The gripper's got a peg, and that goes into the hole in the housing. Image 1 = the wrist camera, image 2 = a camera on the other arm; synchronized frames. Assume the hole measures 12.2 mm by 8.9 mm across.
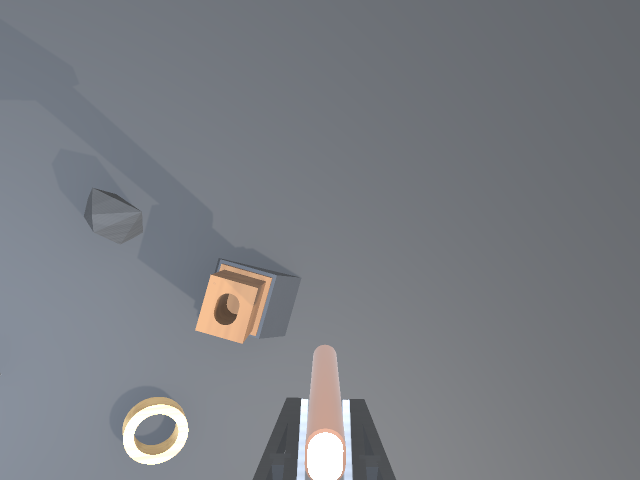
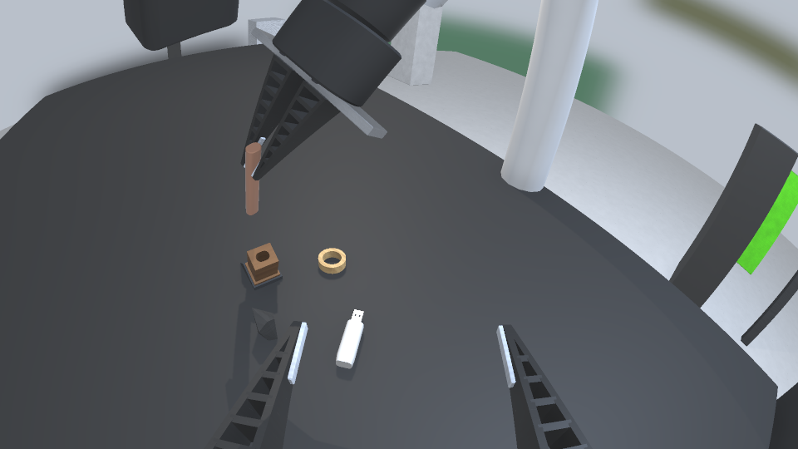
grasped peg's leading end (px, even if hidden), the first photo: (324, 360)
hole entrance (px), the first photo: (226, 309)
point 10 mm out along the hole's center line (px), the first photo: (221, 313)
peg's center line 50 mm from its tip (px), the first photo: (325, 407)
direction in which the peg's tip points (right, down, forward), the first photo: [0.01, -0.01, 1.00]
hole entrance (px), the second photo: (262, 256)
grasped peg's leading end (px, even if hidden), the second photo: (252, 210)
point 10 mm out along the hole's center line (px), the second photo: (262, 251)
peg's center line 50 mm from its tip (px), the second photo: (252, 175)
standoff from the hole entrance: 7.8 mm
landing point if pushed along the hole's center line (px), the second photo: (252, 215)
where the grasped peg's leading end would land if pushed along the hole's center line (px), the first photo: (324, 355)
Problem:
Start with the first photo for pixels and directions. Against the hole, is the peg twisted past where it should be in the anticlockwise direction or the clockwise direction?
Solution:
anticlockwise
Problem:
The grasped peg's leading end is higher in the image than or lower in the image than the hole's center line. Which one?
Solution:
lower
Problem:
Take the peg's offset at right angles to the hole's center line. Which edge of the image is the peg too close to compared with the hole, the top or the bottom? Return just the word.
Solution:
bottom
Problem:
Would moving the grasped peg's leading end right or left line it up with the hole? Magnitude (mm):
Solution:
left, 37.4 mm
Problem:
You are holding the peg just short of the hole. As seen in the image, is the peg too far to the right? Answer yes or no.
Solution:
Yes
